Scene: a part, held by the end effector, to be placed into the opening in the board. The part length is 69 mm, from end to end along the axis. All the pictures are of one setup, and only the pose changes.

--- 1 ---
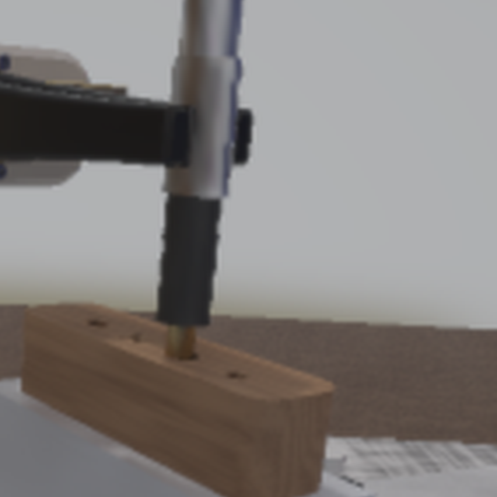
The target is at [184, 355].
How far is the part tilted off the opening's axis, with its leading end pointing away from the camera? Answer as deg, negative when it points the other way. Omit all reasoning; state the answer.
0
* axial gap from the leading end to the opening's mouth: 0.0002 m

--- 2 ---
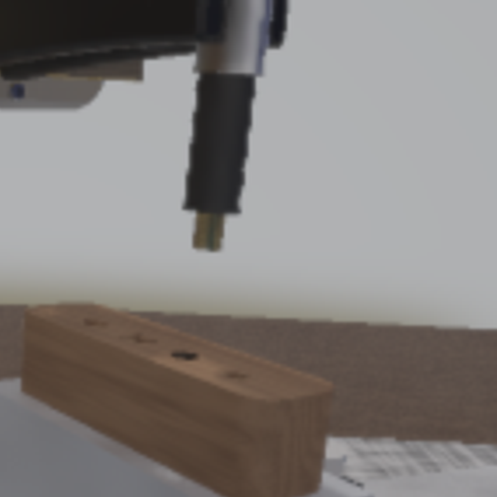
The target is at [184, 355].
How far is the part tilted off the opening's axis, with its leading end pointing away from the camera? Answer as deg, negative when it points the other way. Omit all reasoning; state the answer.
0
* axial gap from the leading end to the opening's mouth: 0.0224 m

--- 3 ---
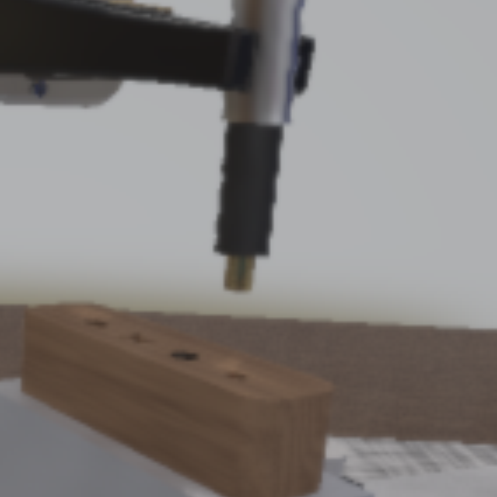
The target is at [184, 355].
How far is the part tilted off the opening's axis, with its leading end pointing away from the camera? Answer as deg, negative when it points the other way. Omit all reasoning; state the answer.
0
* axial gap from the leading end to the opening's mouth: 0.0139 m

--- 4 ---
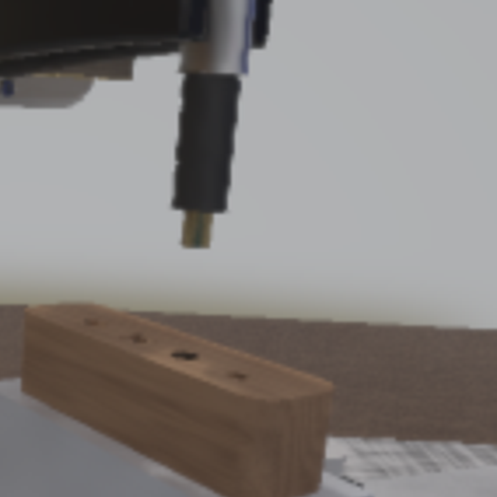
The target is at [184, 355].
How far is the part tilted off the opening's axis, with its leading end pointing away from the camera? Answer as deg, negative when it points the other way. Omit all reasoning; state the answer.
0
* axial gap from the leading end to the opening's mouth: 0.0224 m

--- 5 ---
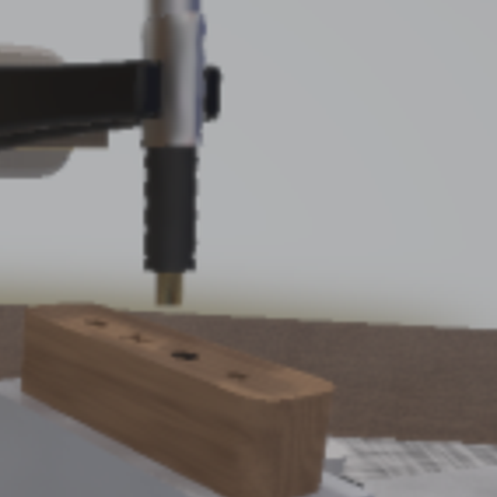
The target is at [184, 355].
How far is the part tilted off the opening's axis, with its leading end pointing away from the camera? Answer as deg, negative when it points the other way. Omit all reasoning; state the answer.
-4
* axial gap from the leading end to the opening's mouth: 0.0083 m

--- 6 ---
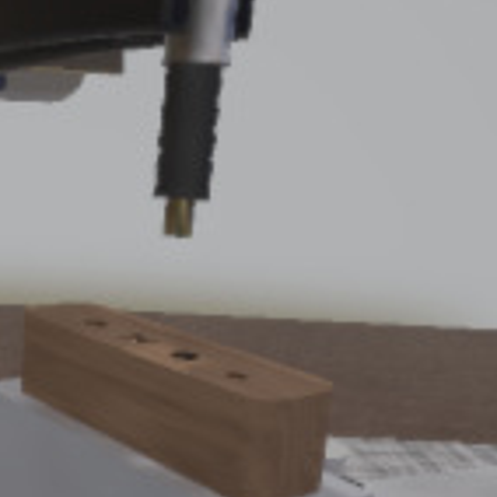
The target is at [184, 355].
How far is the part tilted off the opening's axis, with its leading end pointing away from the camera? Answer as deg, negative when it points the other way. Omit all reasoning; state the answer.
-5
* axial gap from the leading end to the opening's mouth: 0.0240 m

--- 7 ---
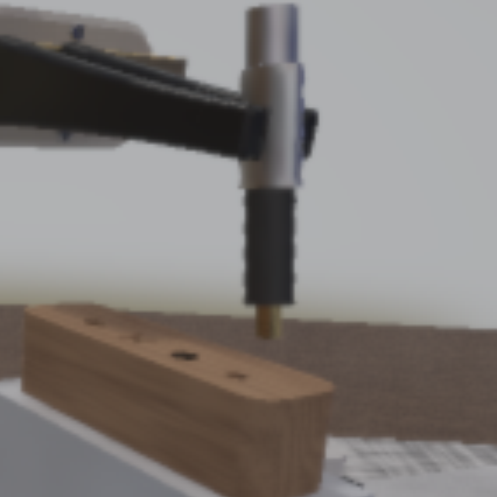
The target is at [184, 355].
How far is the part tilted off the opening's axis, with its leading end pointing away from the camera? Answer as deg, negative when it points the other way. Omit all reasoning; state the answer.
-4
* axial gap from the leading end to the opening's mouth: 0.0005 m

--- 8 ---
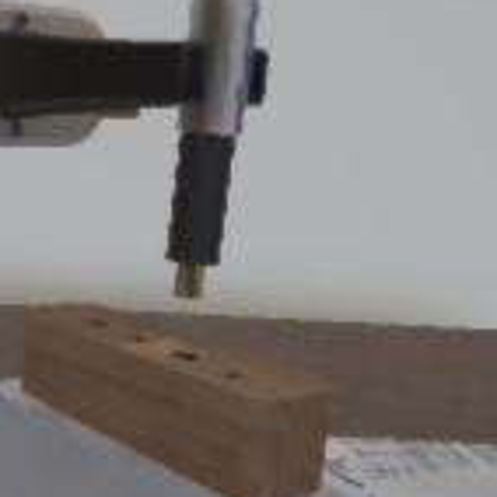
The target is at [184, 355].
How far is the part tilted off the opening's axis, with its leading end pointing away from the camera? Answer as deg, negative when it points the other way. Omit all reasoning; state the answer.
-1
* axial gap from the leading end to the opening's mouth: 0.0116 m
